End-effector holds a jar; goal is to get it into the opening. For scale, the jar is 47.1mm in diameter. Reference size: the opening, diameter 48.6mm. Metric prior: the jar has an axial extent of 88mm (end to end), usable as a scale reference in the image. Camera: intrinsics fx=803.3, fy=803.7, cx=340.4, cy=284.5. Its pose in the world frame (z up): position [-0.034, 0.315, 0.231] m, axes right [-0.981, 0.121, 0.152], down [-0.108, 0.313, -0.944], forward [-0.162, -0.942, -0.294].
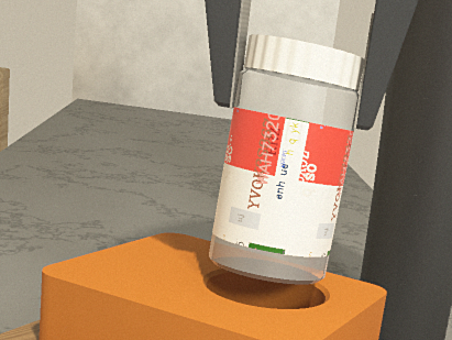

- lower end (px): [266, 269]
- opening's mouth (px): [267, 286]
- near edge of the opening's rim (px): [264, 306]
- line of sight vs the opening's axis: 72°
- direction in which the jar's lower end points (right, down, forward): [-0.20, 0.96, 0.19]
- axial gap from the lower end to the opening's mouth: 7.3 mm
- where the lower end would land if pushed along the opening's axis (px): [264, 287]

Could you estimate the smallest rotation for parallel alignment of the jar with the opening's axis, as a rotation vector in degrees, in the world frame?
[-6, 3, 0]

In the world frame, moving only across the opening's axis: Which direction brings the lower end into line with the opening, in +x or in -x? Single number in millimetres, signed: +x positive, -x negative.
-1.2

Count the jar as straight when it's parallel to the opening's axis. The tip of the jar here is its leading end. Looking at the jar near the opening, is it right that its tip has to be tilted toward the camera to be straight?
No

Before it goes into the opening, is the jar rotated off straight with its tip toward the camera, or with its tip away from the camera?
It's rotated with its tip toward the camera.

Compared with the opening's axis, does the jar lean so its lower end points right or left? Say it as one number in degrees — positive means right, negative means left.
-3

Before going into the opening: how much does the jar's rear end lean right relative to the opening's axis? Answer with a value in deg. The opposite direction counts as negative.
3

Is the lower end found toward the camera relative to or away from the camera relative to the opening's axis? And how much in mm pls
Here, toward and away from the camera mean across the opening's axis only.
toward, 1.0 mm

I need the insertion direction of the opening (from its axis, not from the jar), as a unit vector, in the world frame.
[0.00, 0.00, -1.00]
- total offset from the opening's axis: 1.5 mm
